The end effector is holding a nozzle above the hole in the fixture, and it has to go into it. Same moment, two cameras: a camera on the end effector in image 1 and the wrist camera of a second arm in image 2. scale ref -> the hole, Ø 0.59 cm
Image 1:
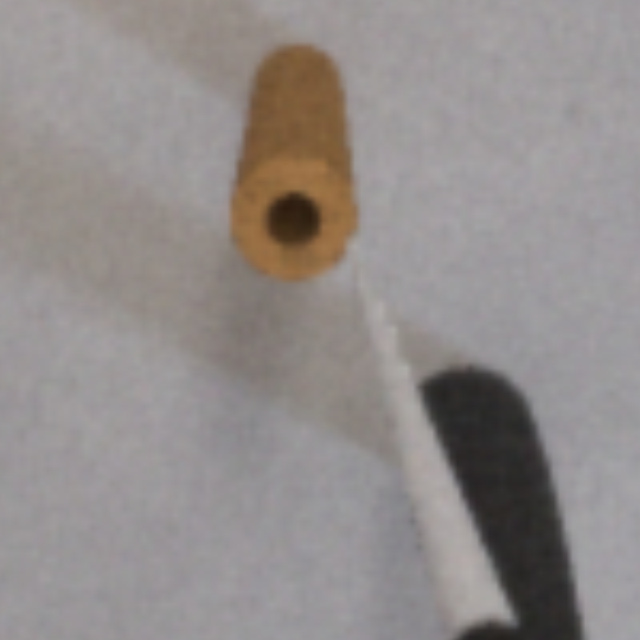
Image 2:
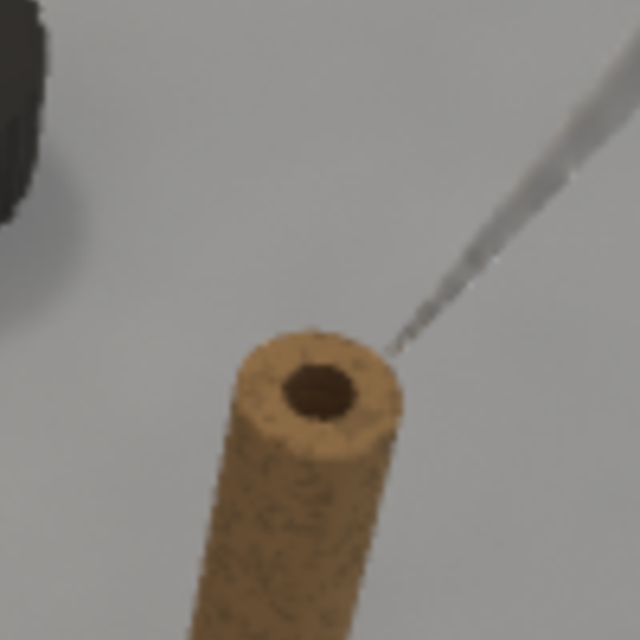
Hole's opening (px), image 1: (293, 220)
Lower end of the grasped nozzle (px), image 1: (349, 243)
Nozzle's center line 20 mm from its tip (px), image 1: (388, 359)
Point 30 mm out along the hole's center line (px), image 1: (289, 317)
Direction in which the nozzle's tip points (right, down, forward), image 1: [-0.17, -0.53, 0.83]
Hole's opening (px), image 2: (319, 391)
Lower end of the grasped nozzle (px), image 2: (392, 351)
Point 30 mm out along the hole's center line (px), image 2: (374, 133)
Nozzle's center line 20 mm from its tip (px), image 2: (509, 216)
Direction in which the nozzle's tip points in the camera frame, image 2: [-0.27, 0.47, 0.84]
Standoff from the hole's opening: 2.8 mm
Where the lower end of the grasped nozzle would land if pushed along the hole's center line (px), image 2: (387, 373)
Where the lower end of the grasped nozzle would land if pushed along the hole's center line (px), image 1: (348, 235)
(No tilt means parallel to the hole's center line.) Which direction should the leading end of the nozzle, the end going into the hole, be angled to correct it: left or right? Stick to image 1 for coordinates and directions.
right
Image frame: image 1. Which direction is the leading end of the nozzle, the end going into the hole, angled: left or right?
left
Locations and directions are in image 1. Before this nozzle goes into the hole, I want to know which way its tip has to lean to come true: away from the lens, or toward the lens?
Away from the lens
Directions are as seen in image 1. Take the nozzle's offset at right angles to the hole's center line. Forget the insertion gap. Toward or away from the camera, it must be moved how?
Toward the camera
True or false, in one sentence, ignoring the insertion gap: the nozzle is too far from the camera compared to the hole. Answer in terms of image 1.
True, it is too far from the camera.
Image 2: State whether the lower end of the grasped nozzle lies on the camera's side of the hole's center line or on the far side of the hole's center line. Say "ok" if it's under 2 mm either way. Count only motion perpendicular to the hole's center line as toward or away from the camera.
Far side
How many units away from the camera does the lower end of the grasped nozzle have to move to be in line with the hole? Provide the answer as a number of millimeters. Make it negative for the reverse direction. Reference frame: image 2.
-3.3
